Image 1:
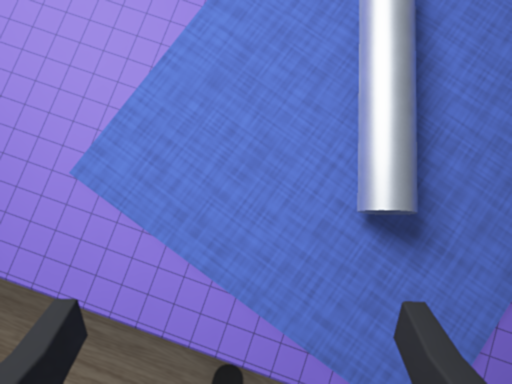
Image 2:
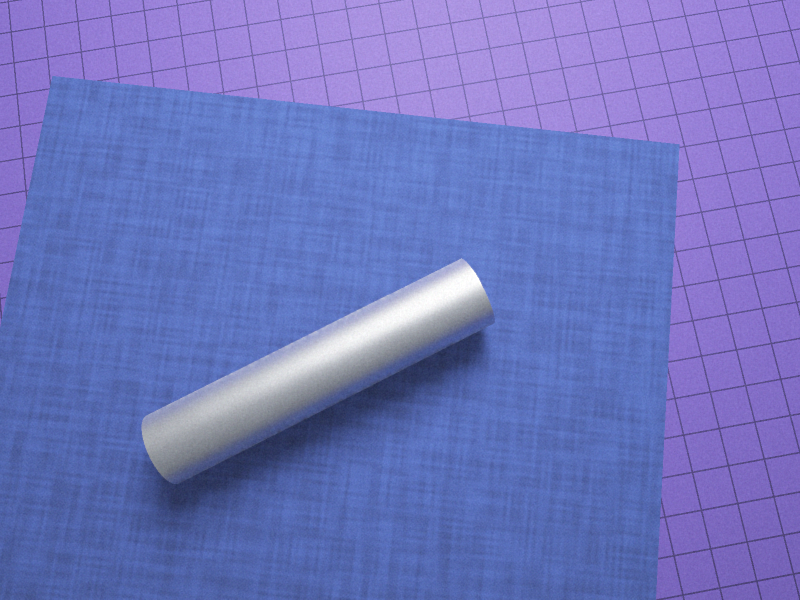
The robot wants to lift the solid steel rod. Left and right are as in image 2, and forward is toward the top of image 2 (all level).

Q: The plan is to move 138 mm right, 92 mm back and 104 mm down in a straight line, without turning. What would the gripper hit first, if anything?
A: Nothing
